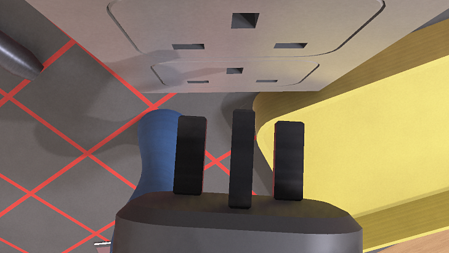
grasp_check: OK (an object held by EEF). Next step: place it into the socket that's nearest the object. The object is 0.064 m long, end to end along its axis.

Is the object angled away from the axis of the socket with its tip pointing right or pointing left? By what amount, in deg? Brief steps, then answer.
Tip at (242, 115)
20 mm back along its center line: (237, 215)
If it were straight, that would be at (244, 216)
The difference has a component of 7.1 px left
At about 5.05 px/mm, that's 7.1 / 5.05 = 1.4 mm
Its back end leans asin(1.4 / 20) = 4° that way, so its tip points right
Final answer: right, 4 degrees
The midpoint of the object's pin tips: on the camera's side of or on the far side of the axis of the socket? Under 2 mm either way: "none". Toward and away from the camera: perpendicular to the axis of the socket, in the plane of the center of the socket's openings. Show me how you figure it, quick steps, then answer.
Tip at (242, 115), socket at (242, 33)
Gap along the axis ≈ 15.1 mm
Pushed straight in, it lands at (240, 44)
Its miss has a component of 10.5 px away from the camera
Scale that way ≈ 1.36 px/mm
Offset = 10.5 / 1.36 = 7.7 mm
Final answer: far side
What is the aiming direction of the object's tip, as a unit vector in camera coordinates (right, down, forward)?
[0.05, -0.99, 0.16]
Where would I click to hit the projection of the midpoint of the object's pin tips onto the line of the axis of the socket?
(243, 111)
